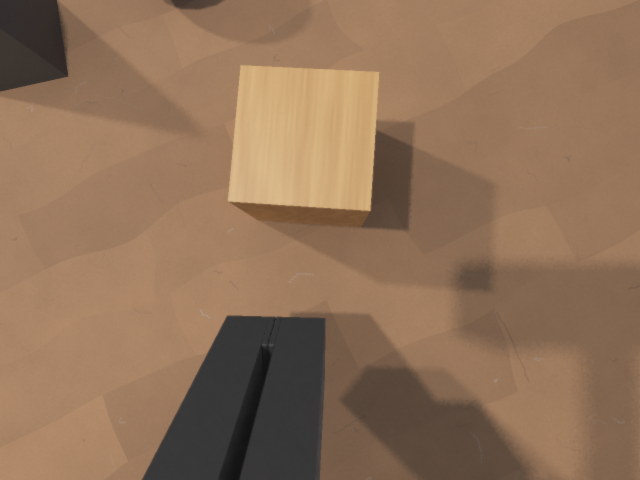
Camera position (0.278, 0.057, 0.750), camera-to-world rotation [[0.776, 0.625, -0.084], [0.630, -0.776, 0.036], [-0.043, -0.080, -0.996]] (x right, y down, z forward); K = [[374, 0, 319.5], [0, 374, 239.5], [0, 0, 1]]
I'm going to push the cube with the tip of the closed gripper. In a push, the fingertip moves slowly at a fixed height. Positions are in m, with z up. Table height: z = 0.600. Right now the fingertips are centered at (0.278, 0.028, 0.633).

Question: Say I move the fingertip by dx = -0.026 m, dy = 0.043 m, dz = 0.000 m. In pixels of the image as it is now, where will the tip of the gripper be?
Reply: (300, 185)

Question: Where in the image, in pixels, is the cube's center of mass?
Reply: (309, 157)

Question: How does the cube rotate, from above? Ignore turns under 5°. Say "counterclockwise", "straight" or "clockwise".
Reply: straight

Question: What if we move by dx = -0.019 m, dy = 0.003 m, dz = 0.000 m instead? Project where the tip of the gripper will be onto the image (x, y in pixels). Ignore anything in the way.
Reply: (236, 296)

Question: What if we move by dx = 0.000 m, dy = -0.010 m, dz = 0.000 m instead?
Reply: (256, 369)

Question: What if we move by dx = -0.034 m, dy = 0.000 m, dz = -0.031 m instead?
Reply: (224, 273)

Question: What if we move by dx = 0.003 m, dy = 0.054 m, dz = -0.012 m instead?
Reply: (390, 219)

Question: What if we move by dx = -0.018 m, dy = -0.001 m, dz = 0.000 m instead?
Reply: (230, 309)
